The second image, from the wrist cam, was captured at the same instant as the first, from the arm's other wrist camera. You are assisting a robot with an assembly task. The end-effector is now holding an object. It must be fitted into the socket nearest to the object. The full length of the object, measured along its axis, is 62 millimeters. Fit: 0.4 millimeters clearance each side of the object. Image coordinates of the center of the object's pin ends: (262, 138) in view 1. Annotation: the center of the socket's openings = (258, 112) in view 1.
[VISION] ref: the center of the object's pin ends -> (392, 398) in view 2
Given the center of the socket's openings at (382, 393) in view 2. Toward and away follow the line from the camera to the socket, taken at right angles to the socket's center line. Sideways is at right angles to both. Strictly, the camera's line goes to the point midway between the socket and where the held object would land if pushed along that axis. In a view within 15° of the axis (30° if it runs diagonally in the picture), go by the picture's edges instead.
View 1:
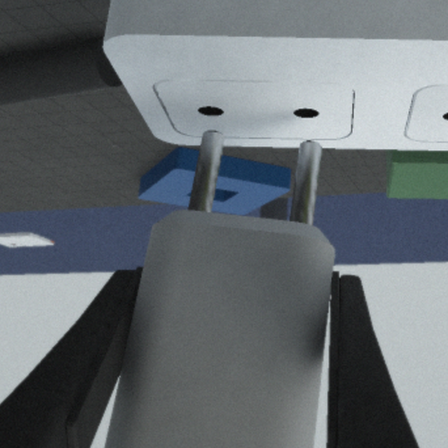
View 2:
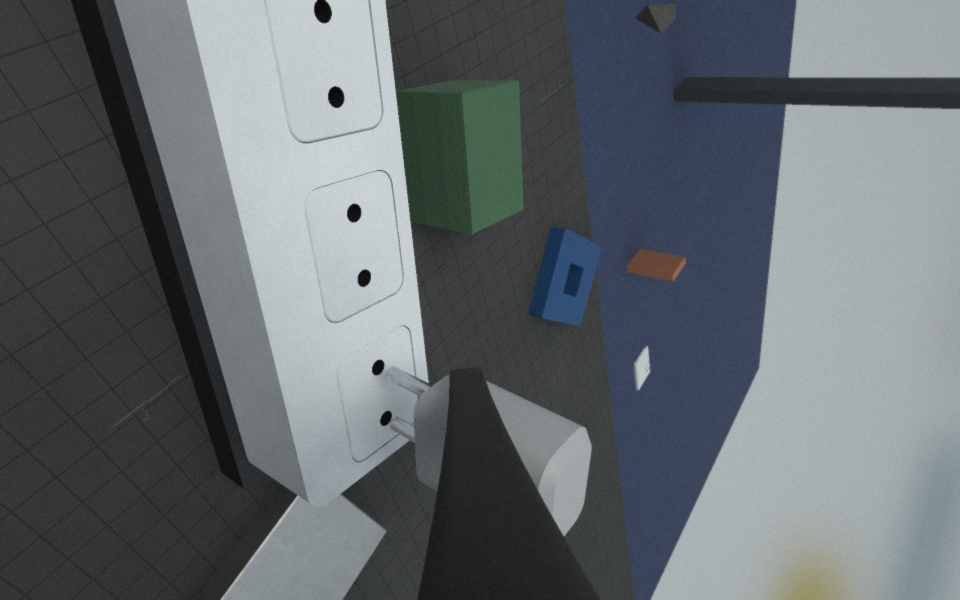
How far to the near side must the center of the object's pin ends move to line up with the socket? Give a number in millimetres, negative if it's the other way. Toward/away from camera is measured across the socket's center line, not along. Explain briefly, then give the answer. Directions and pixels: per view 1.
View 1: tip at (262, 138), socket at (258, 112)
View 2: tip at (392, 398), socket at (382, 393)
Let g be the gap along the axis, d the offset away from view 1's camera, and s the offset to the right in view 1
s ≈ 1.1 mm
In view 1 it looks 5.0 mm out along the axis: 0.93 g + 0.37 d = 5.0
In view 2 it looks 0.0 mm across the axis (down is positive): -0.65 d - 0.76 s = 0.0
Solving: g = 5.9 mm, d = -1.3 mm
Answer: -1.3
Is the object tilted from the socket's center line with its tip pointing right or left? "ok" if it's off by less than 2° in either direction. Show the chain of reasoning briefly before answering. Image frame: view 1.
Tip at (262, 138)
50 mm back along its center line: (216, 422)
If it were straight, that would be at (243, 424)
The difference has a component of 27.0 px left
At about 6.1 px/mm, that's 27.0 / 6.1 = 4.4 mm
Its tail end leans asin(4.4 / 50) = 5° that way, so its tip points right
Answer: Right
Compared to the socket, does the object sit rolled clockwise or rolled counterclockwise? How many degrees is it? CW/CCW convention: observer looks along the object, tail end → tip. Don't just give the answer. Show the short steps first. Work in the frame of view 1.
Across its tip, its midline runs from (203, 132) to (322, 144)
Matched to the socket, that would run from (203, 132) to (322, 144)
So it's rolled about 0°
Answer: 0°
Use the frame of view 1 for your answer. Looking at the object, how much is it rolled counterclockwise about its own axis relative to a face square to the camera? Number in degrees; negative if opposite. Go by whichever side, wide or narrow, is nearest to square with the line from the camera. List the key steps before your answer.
Across its tip, its midline runs from (203, 132) to (322, 144)
Square to the camera, that would run from (203, 129) to (321, 147)
So it's rolled about 8° counterclockwise
Answer: +8
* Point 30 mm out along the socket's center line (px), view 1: (247, 265)
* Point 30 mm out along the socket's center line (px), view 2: (455, 427)
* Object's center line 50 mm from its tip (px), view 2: (530, 474)
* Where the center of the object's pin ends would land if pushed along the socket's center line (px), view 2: (378, 391)
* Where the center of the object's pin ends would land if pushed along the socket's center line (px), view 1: (264, 110)
